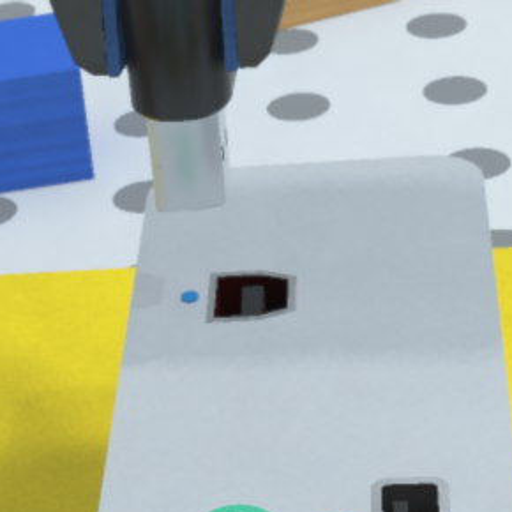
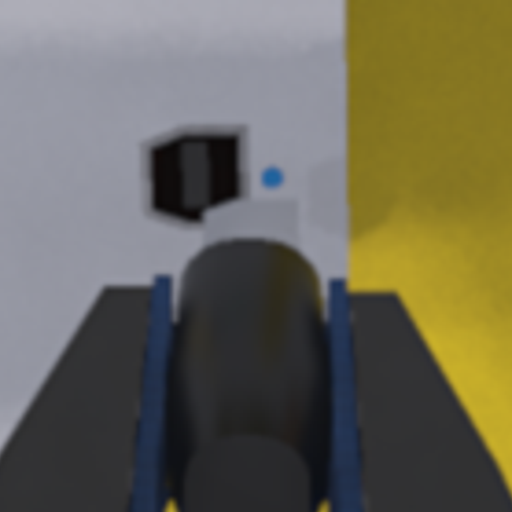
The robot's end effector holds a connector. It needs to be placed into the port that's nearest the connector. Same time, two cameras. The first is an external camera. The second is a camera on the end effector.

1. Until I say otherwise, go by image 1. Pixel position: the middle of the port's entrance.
[251, 295]

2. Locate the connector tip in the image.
[194, 193]

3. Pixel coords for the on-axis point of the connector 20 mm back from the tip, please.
[177, 20]

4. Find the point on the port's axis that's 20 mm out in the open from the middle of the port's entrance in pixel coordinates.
[238, 133]

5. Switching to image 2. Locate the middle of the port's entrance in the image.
[195, 178]

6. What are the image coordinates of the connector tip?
[250, 242]

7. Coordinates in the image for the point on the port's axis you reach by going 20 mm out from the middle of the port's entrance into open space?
[184, 292]

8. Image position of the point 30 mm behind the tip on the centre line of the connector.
[247, 476]

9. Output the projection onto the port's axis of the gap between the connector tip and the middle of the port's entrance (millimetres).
13.7 mm

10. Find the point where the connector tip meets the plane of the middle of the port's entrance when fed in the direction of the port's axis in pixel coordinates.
[251, 168]

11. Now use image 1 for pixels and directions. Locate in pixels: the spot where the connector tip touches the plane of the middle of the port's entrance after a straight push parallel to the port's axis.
[205, 301]
